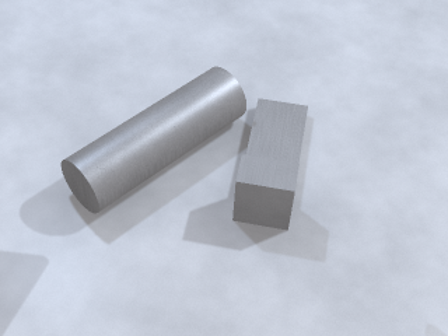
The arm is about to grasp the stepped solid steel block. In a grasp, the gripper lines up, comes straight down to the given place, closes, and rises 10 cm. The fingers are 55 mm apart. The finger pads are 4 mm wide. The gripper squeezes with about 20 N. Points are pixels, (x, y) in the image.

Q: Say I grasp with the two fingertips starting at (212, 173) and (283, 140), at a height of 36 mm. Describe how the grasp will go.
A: A finger catches its edge, and pushes it aside.
